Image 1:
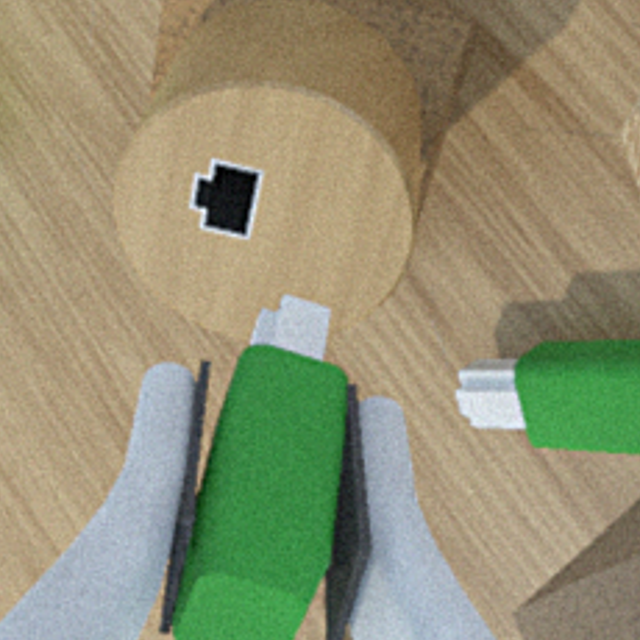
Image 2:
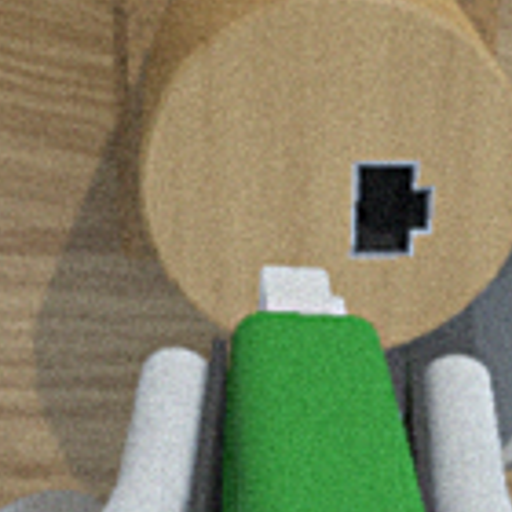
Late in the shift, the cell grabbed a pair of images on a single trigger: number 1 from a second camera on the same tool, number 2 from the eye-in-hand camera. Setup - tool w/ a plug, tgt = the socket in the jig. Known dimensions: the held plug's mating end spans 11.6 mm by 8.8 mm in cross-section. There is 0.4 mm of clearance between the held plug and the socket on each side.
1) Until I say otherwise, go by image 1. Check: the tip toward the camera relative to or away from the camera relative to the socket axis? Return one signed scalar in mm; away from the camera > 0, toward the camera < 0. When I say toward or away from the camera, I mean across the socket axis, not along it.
0.1

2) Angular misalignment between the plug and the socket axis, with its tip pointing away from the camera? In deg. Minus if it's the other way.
0.9

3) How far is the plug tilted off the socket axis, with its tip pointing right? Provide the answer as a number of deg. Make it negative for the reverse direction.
0.0

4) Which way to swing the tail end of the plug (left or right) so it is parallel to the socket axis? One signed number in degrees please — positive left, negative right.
0.0

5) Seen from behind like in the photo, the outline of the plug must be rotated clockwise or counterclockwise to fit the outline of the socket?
counterclockwise

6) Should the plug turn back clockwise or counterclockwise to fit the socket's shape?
counterclockwise
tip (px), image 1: (295, 332)
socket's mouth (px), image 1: (231, 200)
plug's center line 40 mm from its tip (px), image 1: (252, 555)
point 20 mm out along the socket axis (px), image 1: (207, 269)
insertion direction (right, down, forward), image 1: [0.11, -0.57, 0.82]
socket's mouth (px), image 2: (383, 209)
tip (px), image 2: (288, 315)
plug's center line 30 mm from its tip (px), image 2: (312, 482)
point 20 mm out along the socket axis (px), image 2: (407, 280)
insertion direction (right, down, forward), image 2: [-0.12, -0.41, 0.91]
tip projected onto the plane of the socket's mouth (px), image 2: (271, 207)
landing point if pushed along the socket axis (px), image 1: (316, 223)

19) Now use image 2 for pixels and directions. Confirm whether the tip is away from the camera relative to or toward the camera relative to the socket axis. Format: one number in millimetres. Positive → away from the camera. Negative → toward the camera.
-4.0

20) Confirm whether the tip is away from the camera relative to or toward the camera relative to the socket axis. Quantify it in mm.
toward, 4.0 mm

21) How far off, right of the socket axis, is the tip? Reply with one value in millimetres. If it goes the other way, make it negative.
-13.7

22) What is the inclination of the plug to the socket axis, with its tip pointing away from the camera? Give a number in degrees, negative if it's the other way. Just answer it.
-0.9
